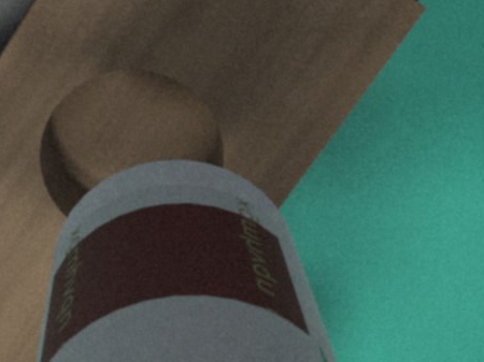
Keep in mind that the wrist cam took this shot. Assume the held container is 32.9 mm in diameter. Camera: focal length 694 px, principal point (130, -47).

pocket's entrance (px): (131, 158)
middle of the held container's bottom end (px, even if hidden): (173, 259)
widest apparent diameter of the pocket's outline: 184 px
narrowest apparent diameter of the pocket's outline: 172 px
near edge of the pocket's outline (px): (128, 69)
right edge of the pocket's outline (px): (223, 155)
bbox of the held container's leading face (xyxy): [69, 166, 277, 346]
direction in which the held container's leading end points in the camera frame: [0.00, -0.23, 0.97]
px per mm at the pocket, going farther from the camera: 4.8
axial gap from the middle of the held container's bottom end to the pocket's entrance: 39.0 mm
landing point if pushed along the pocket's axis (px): (163, 140)
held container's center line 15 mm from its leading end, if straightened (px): (179, 335)
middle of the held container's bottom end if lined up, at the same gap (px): (128, 283)

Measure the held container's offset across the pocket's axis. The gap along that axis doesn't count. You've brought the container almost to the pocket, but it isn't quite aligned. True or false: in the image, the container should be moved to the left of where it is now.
True

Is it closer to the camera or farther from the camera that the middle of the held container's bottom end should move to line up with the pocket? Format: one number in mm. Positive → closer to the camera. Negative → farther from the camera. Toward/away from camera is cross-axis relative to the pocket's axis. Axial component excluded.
-3.5

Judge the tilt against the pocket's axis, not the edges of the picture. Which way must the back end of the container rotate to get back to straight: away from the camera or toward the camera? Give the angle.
Toward the camera, 4°

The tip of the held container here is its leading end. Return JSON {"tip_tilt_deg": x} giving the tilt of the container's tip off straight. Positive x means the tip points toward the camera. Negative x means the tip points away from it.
{"tip_tilt_deg": 4}
